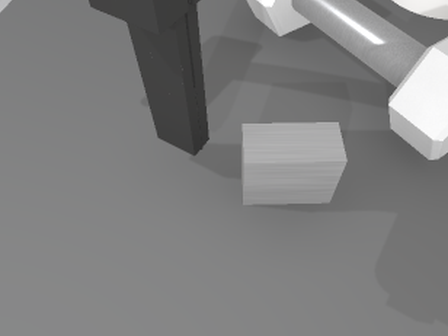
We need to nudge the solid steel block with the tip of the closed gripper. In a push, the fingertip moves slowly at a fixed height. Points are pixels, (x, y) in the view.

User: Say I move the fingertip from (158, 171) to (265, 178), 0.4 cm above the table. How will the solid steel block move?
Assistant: It slides along with almost no turn.
